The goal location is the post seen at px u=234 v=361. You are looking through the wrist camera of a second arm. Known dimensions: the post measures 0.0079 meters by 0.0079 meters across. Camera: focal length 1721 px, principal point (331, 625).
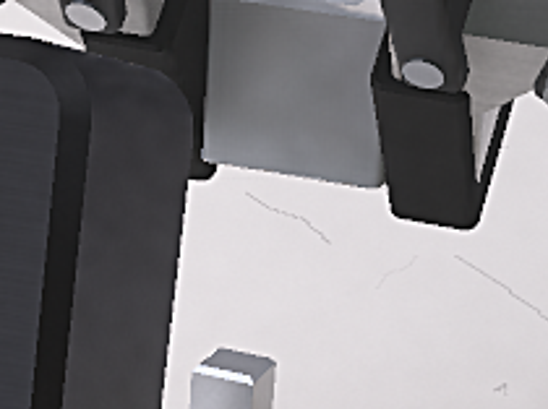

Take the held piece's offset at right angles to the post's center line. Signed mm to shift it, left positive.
8 mm
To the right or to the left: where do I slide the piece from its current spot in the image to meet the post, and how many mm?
To the left, 8 mm
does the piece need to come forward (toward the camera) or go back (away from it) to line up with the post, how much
forward, 23 mm
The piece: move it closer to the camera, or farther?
Closer
